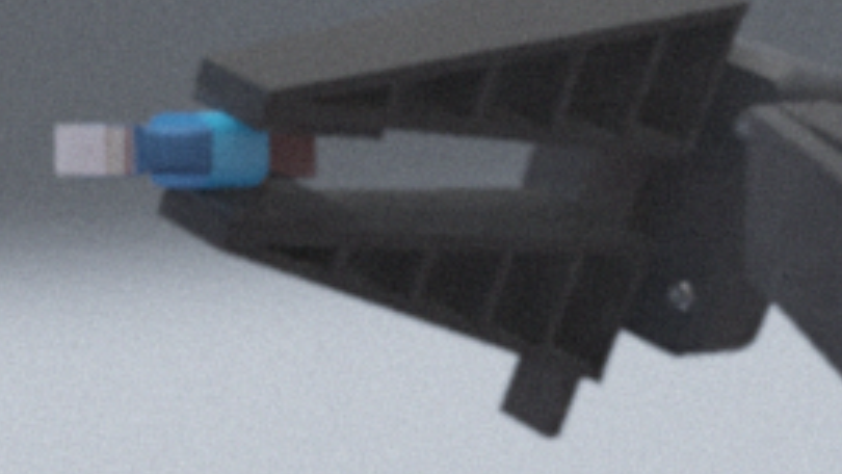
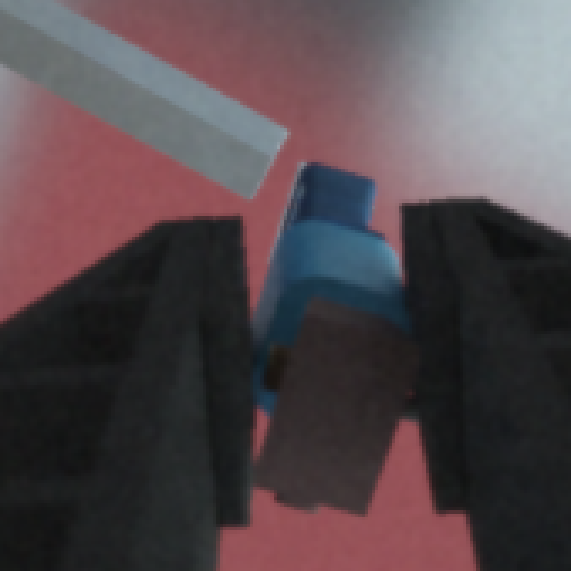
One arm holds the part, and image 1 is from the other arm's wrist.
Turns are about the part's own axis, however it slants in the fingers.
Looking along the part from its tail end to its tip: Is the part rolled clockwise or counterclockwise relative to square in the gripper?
clockwise
